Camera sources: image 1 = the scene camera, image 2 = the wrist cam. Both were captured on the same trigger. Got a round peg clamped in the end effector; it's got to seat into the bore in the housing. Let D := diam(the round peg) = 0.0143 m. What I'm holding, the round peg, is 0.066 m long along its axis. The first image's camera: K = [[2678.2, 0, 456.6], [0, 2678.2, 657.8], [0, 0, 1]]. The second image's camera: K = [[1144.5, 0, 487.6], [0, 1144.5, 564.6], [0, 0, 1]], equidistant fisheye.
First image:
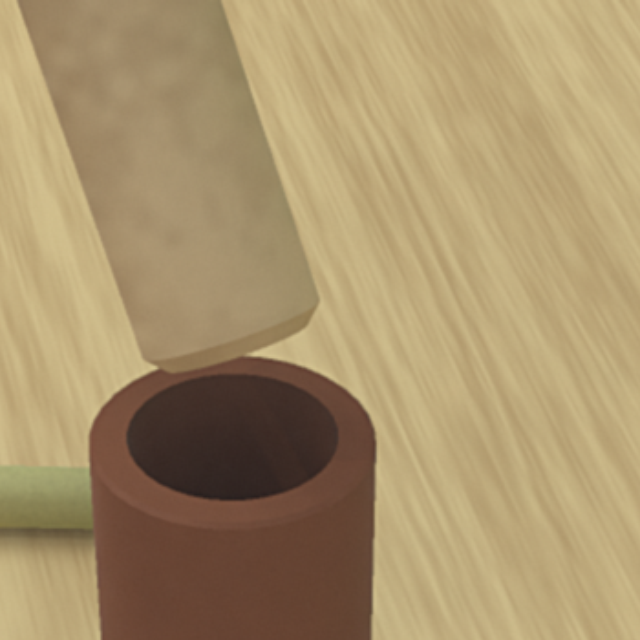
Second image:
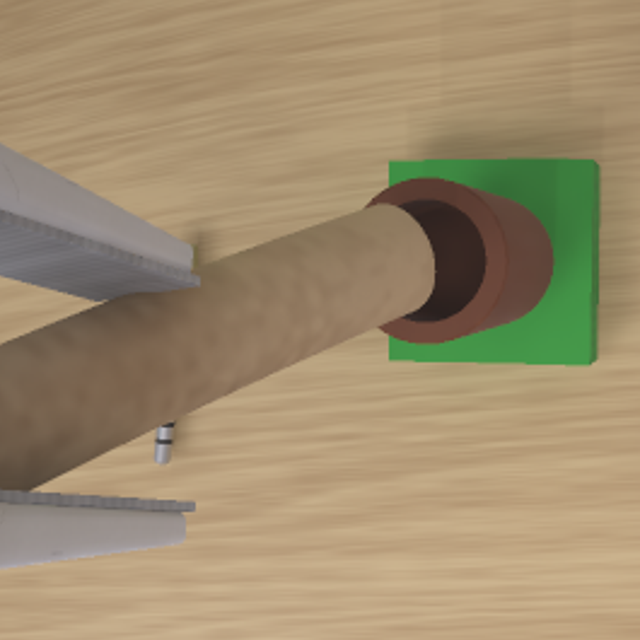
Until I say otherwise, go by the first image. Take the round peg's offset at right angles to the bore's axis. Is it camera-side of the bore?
No.

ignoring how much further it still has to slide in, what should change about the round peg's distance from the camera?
make it closer

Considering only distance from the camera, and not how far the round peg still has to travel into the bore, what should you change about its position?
Move it closer to the camera

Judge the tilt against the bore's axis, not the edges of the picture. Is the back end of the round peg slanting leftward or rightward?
It slants leftward.

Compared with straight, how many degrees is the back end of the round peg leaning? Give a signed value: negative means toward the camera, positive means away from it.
+27°
